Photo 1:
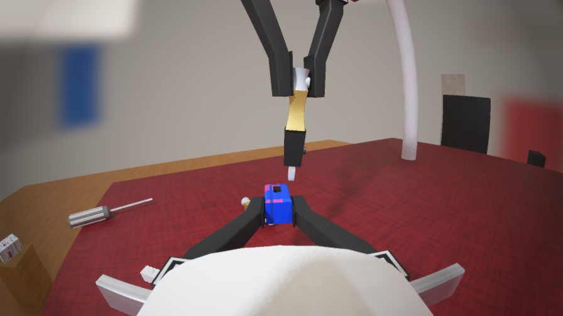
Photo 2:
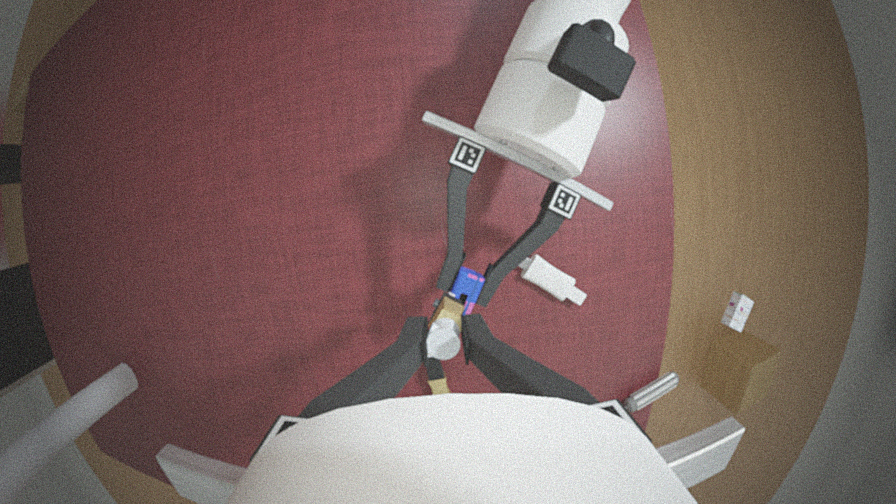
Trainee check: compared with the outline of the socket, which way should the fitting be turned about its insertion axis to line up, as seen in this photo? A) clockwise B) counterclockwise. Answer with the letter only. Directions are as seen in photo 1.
B

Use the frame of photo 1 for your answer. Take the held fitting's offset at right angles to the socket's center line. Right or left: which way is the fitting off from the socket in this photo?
It's off to the right.

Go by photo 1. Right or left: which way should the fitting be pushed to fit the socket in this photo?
It should be pushed to the left.

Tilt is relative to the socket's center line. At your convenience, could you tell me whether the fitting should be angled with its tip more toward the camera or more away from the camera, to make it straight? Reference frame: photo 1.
Toward

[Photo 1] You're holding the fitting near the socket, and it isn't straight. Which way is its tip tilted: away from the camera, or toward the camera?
away

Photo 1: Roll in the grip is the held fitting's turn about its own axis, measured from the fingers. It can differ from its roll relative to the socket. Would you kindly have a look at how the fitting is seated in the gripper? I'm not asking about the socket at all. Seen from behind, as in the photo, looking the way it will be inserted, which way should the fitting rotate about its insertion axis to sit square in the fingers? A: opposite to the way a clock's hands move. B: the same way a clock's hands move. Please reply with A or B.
A

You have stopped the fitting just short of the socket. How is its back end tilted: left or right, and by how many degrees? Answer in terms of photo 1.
Right, 5°

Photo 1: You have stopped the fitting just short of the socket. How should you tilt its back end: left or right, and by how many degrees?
Left, 5°
